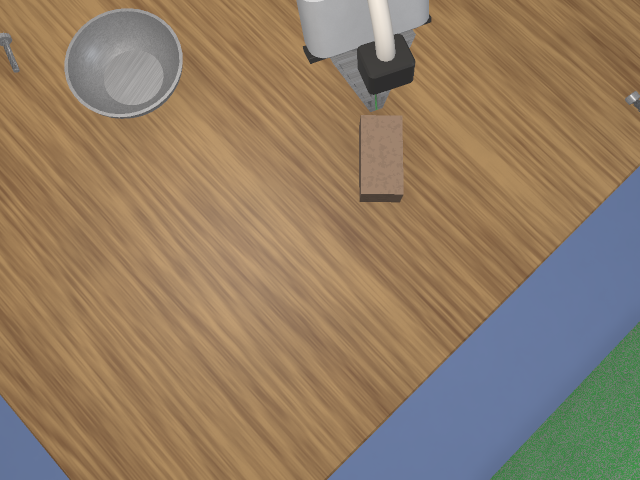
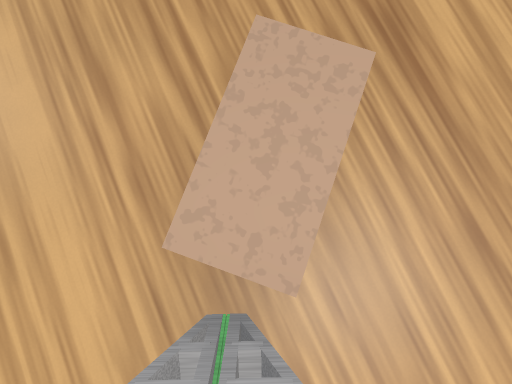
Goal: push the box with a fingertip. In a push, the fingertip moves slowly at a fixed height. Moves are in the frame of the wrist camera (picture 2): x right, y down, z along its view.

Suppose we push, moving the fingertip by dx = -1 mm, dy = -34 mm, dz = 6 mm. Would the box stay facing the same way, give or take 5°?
No
